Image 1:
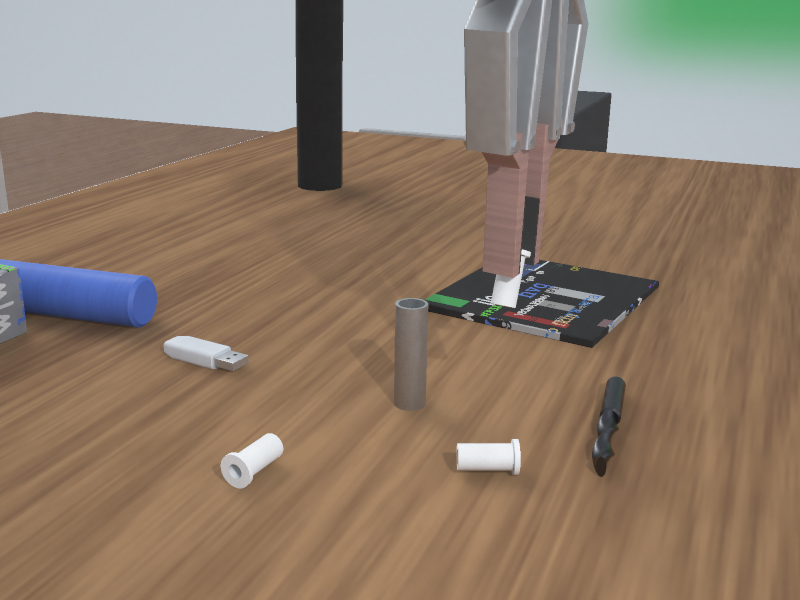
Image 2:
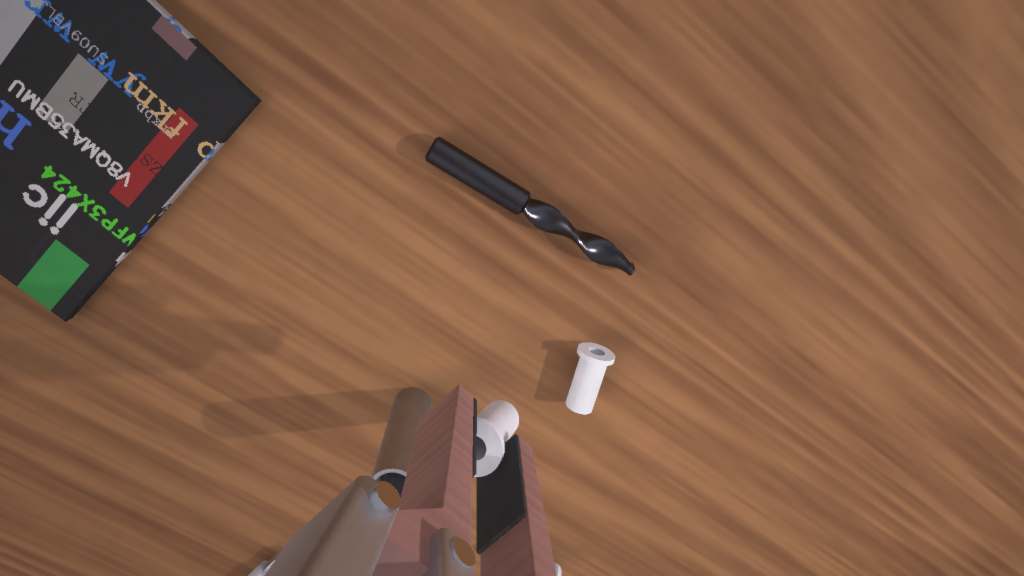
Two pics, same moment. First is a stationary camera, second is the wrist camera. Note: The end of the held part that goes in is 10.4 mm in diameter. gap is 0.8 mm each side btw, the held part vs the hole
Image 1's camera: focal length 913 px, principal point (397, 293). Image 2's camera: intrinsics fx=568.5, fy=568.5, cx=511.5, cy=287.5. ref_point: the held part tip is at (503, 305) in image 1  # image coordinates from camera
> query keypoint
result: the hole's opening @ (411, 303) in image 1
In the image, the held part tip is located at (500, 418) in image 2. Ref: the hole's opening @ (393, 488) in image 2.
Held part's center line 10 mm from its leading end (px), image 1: (507, 282)
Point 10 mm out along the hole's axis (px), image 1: (412, 282)
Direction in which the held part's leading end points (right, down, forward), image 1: [-0.19, 0.98, -0.02]
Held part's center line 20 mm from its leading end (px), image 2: (478, 442)
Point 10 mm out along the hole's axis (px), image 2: (387, 511)
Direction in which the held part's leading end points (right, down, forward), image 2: [0.25, -0.07, 0.97]
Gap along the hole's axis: 8 mm
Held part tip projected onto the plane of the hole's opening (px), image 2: (500, 402)
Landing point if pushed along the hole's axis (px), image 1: (502, 324)

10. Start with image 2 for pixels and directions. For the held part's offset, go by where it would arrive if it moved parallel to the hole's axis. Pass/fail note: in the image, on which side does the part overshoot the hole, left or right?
Right

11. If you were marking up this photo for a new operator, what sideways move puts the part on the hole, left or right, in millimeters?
Left, 29 mm

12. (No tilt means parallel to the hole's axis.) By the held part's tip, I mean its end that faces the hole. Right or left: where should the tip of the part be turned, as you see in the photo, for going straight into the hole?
left

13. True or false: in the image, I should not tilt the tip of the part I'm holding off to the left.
False

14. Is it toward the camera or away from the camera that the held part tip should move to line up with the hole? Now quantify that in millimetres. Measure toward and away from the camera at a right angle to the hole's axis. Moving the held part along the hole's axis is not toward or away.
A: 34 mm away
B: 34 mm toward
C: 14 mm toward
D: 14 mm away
A

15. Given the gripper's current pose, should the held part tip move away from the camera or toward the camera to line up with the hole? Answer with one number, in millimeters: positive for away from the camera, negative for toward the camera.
34

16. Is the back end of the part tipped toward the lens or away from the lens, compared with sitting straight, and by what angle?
Toward the lens, 14°

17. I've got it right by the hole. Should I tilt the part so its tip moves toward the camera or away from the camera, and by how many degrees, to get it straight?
Tip toward the camera, 14°
